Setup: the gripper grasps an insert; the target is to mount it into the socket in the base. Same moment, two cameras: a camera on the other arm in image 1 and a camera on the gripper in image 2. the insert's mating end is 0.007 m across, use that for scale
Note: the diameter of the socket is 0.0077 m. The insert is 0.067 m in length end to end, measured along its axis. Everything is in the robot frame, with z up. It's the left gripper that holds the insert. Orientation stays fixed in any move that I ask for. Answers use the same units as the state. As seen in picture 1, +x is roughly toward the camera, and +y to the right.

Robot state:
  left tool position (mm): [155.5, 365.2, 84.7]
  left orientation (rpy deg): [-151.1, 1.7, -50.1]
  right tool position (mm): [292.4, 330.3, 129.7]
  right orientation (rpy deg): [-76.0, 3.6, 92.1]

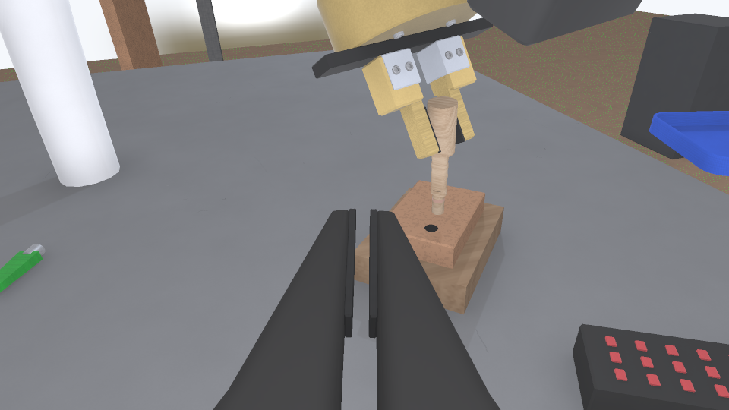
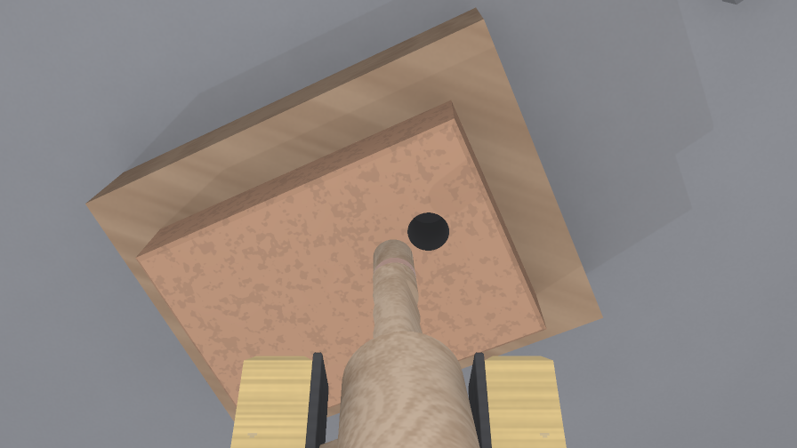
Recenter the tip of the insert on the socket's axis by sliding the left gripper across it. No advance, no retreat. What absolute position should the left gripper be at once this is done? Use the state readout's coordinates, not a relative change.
[160.6, 361.3, 84.7]
